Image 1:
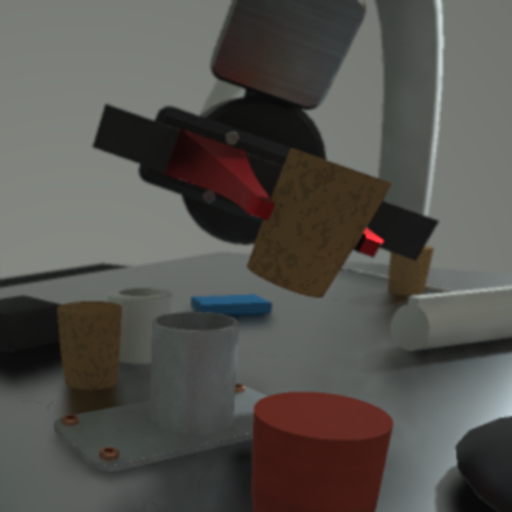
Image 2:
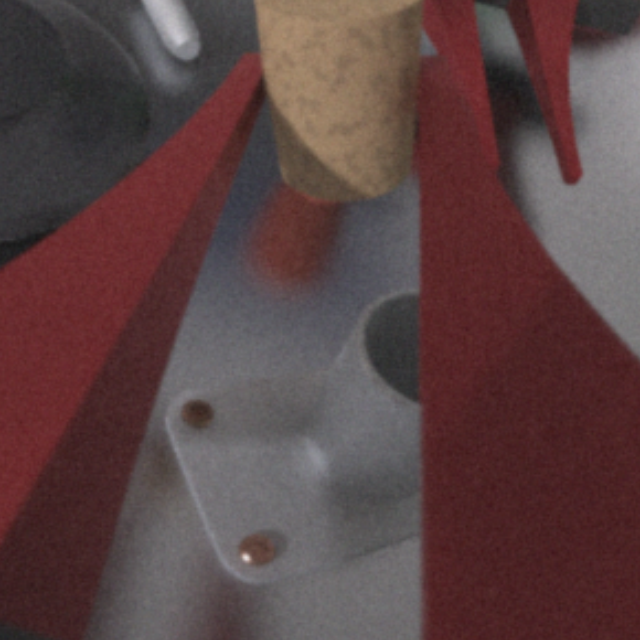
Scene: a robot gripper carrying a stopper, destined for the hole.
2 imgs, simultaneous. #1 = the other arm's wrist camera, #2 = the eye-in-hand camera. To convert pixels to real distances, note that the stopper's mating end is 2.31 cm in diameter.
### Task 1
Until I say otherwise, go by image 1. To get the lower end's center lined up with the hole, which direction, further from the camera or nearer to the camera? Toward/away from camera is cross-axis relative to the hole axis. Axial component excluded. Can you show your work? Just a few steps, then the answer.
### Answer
Image 1: lower end at (284, 280), hole at (195, 320)
Image 2: lower end at (345, 164), hole at (437, 349)
Let g be the gap along the axis, d the offset away from image 1's camera, and s the offset to the right in image 1
s ≈ 23.6 mm
In image 1 it looks 10.7 mm out along the axis: 0.98 g + 0.22 d - 0.01 s = 10.7
In image 2 it looks 17.4 mm out along the axis: 0.67 g - 0.71 d - 0.22 s = 17.4
Solving: g = 15.1 mm, d = -17.6 mm
So: Further
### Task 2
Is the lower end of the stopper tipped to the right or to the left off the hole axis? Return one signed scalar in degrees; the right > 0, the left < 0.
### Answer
-20
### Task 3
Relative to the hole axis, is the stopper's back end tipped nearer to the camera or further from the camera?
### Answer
Nearer
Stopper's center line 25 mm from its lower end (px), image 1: (331, 184)
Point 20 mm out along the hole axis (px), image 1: (197, 253)
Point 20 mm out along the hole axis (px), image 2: (488, 268)
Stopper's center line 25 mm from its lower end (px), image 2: (340, 19)
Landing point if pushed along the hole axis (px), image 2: (320, 228)
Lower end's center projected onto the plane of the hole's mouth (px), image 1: (279, 338)
